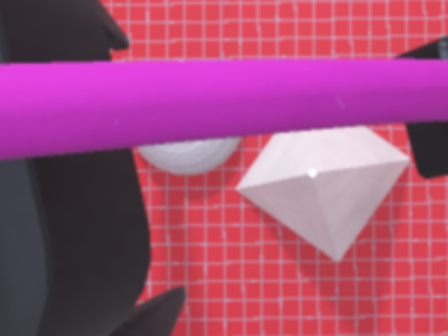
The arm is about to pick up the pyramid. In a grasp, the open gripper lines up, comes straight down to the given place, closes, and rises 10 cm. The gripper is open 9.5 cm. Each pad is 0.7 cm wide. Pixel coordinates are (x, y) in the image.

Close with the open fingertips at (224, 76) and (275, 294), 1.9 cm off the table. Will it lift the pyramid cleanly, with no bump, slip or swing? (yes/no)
no
